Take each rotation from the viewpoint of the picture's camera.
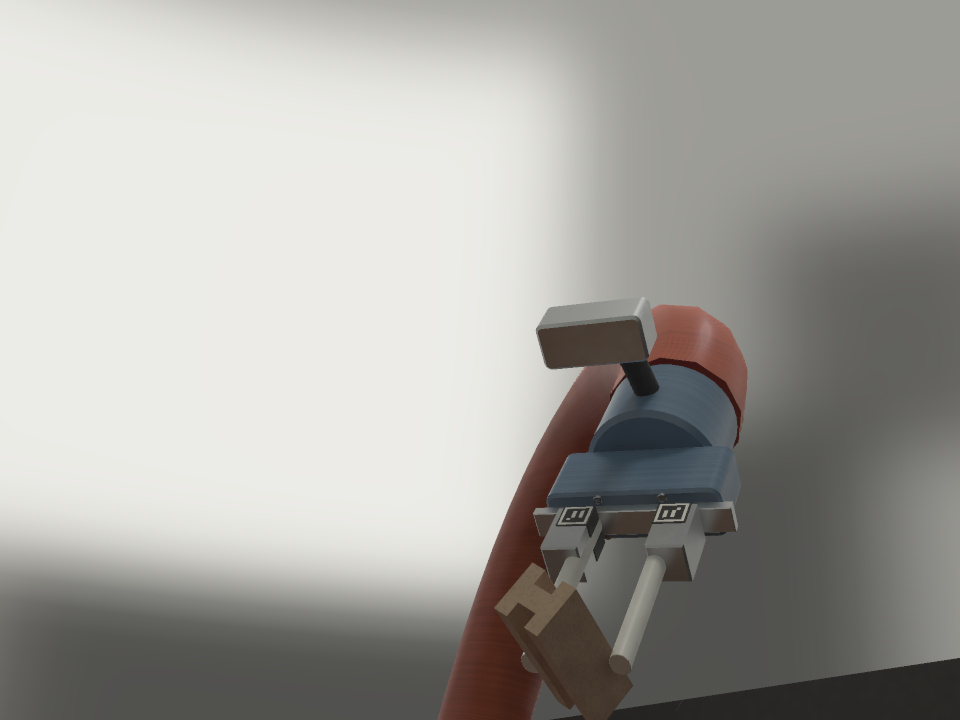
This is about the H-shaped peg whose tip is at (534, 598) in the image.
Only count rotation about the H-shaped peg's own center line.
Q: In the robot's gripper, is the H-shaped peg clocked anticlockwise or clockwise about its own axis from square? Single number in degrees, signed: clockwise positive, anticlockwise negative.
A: +30

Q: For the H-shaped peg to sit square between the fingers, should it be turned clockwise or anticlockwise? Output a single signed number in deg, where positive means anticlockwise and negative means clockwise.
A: +30
